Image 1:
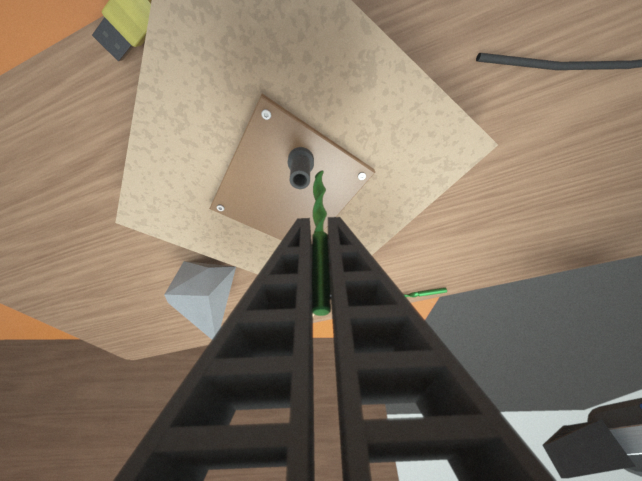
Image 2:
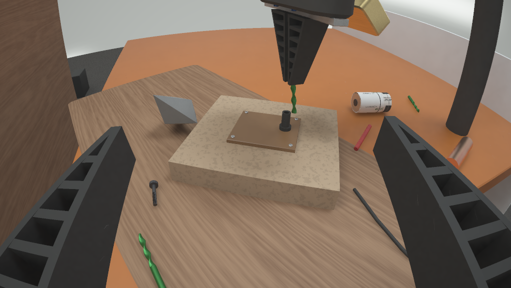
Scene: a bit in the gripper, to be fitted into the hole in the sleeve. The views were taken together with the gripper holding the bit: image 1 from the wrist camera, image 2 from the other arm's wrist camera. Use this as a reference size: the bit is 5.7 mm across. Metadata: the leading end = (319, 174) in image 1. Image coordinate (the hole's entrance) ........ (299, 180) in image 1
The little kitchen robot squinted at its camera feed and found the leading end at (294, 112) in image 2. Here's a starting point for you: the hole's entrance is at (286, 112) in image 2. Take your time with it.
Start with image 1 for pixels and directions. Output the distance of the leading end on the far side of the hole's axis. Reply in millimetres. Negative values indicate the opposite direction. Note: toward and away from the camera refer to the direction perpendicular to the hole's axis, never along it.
-5

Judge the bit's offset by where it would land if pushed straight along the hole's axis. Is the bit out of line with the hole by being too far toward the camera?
Yes
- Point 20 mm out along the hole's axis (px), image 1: (298, 205)
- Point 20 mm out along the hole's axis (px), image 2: (288, 95)

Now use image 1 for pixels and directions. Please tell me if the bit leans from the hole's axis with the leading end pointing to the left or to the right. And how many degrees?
1° right
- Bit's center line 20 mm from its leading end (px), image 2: (293, 96)
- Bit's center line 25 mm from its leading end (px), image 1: (319, 214)
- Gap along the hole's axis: 3 mm
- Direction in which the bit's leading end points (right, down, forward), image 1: [-0.01, -0.77, 0.63]

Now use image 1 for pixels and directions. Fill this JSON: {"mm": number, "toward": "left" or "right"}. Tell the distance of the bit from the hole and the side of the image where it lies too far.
{"mm": 9, "toward": "right"}

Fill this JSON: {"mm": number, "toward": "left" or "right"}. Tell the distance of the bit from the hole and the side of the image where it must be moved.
{"mm": 9, "toward": "left"}
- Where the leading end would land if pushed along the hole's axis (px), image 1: (319, 171)

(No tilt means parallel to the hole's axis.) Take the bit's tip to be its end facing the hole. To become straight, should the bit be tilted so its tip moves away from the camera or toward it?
It should be tilted so its tip moves away from the camera.

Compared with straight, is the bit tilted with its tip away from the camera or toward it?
It's tilted with its tip toward the camera.
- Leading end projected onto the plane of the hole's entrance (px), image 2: (293, 115)

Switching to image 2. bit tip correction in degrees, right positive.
-7

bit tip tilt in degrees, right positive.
7
